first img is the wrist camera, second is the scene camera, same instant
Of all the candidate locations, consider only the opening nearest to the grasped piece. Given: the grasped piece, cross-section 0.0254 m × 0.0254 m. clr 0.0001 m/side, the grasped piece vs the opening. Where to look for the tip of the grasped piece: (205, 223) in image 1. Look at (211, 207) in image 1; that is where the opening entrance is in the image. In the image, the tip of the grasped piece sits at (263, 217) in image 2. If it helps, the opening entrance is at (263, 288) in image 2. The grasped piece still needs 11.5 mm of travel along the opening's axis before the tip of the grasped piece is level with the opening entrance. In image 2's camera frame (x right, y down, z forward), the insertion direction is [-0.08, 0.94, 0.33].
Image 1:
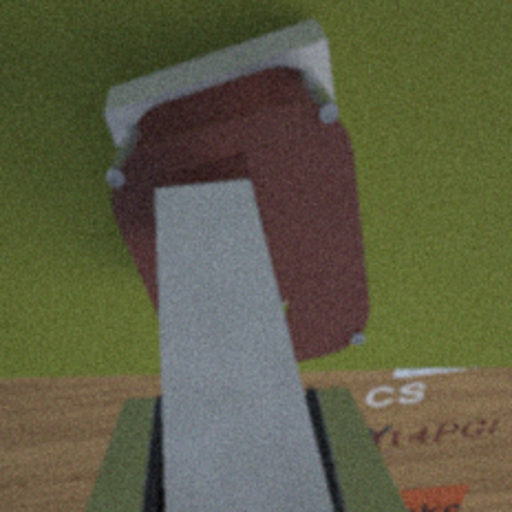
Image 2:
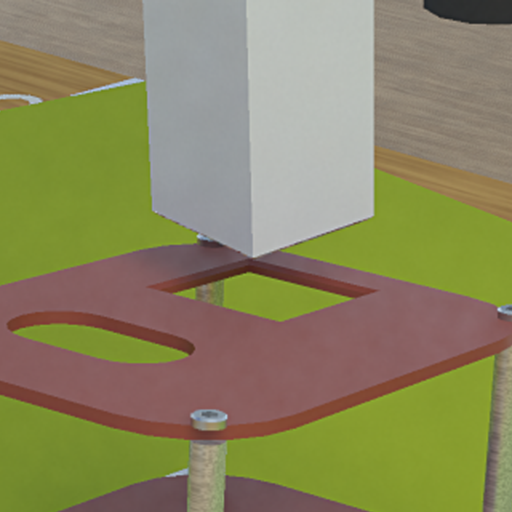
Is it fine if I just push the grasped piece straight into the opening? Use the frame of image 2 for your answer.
No. Swing the grasped piece's tail end 4 degrees right and 9 degrees away from the camera, pivoting on its tip. Twist it 13 degrees counterclockwise, as seen from its tail end. Shift the grasped piece 0.7 mm right and 1.3 mm toward the camera. Then slide it straight in.
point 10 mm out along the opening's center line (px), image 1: (210, 222)
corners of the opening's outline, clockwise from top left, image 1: (156, 178), (241, 153), (261, 234), (184, 255)
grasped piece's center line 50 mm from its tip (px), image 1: (223, 351)
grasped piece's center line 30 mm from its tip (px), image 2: (258, 40)
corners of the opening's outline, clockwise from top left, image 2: (152, 286), (249, 260), (372, 290), (279, 319)
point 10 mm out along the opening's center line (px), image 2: (266, 229)
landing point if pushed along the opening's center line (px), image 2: (259, 286)
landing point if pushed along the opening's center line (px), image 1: (206, 207)
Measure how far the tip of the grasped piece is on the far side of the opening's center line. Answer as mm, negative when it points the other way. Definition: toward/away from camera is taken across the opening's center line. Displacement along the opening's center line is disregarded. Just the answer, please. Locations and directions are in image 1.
-0.2
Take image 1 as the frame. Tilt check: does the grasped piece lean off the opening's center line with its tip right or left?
left
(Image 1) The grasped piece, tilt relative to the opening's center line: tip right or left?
left
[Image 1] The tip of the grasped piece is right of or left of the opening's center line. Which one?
left
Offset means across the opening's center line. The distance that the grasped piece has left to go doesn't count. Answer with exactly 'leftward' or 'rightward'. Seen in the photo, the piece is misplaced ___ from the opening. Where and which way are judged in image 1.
leftward
